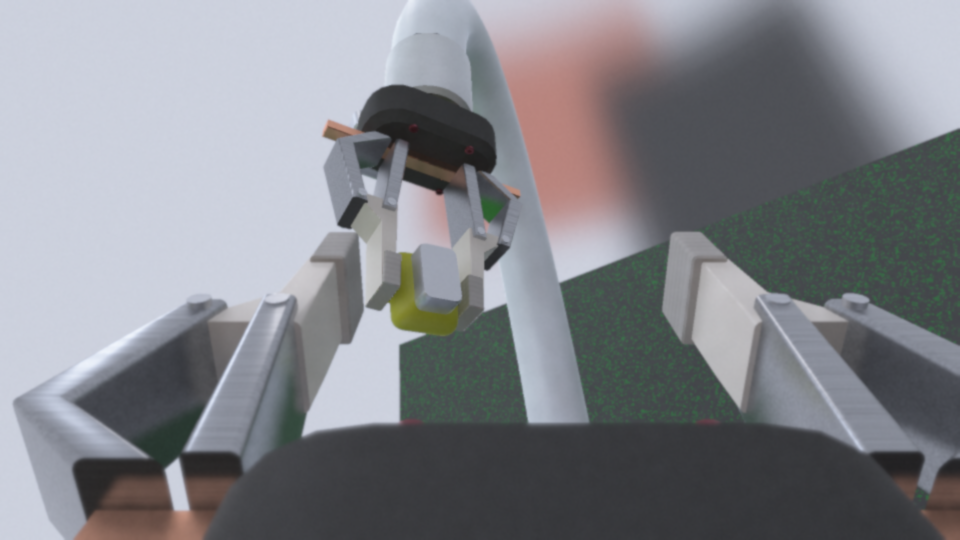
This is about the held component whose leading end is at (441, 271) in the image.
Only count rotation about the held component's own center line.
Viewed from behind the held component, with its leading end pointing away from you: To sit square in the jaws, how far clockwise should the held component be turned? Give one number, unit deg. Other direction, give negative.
-6
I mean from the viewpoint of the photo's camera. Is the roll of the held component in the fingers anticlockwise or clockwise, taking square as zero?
anticlockwise
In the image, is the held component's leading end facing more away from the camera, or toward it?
toward
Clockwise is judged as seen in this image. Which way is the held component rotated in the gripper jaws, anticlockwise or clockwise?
anticlockwise
